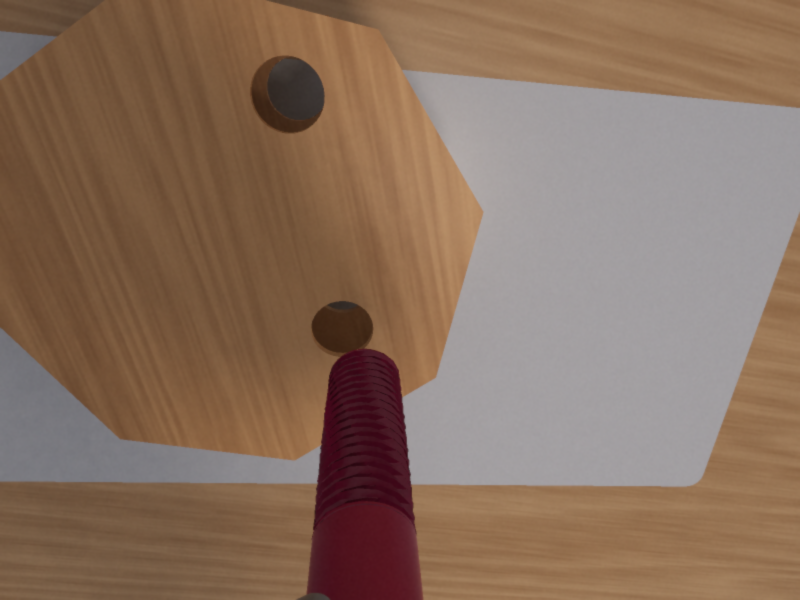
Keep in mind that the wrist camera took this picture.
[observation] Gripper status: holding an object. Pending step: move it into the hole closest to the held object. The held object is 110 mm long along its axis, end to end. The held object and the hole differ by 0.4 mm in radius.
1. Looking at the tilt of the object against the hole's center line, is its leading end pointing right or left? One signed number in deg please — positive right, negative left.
2

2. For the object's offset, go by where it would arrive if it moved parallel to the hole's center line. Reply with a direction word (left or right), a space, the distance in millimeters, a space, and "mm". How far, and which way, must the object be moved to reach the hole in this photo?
left 6.1 mm

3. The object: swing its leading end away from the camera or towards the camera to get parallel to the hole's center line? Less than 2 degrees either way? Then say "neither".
neither

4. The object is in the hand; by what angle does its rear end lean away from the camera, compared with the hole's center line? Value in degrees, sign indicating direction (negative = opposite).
1

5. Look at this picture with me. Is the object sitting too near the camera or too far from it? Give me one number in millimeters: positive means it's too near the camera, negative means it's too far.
+2.2 mm
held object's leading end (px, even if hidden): (364, 378)
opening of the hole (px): (342, 329)
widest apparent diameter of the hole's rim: 62 px
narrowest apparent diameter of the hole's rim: 55 px
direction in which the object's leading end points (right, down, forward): [-0.06, -0.41, 0.91]
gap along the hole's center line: 35.6 mm
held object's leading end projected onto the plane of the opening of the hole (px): (360, 323)
